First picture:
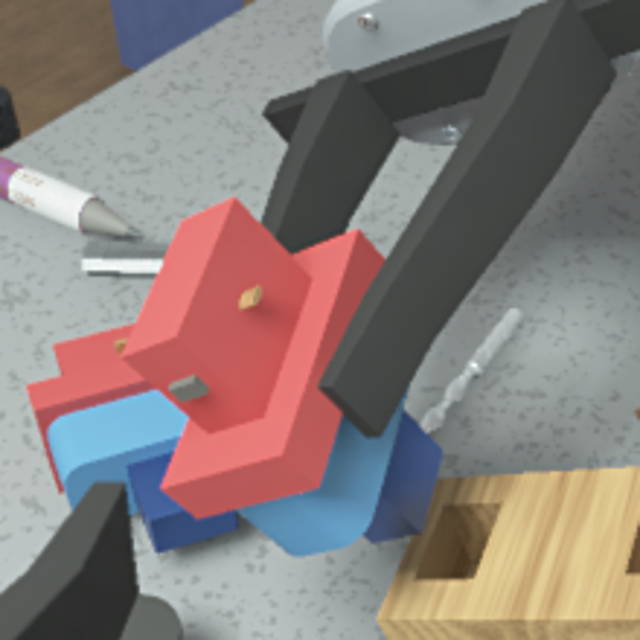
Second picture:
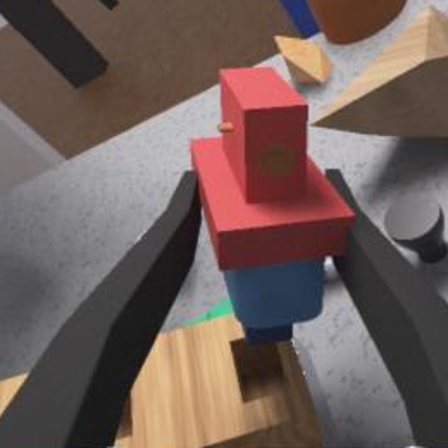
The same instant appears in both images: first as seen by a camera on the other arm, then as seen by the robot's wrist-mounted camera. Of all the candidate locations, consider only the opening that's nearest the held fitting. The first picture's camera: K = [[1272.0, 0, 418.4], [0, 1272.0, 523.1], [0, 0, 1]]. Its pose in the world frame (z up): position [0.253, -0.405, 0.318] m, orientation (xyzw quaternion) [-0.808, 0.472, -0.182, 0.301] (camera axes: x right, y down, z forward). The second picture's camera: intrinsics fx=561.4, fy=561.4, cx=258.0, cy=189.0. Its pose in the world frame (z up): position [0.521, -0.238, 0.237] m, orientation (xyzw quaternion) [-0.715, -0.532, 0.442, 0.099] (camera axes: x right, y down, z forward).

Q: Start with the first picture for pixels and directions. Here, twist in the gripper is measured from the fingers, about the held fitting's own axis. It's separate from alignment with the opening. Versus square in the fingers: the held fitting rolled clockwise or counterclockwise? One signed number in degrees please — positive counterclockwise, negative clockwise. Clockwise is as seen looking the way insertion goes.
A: 12
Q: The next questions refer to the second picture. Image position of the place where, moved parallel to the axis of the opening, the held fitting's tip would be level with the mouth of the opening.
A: (270, 352)
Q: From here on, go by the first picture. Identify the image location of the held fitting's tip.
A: (409, 498)
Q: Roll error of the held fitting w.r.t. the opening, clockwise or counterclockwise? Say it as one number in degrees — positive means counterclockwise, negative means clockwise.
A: 1
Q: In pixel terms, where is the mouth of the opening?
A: (458, 540)
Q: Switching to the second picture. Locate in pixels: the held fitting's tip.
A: (261, 320)
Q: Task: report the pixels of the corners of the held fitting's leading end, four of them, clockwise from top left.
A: (234, 302), (274, 296), (291, 340), (247, 346)
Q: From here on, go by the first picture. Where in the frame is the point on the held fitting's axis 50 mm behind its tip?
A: (264, 358)
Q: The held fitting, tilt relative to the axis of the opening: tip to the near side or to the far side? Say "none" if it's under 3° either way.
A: none
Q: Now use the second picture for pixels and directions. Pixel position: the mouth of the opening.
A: (258, 364)
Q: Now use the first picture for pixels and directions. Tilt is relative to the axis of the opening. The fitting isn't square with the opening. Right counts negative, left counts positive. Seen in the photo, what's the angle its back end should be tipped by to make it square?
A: -15°
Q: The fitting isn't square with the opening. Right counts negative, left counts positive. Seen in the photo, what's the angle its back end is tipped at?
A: 15°
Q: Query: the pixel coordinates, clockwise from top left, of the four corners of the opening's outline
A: (444, 505), (502, 502), (474, 579), (413, 580)
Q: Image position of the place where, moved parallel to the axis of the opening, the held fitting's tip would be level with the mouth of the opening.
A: (436, 550)
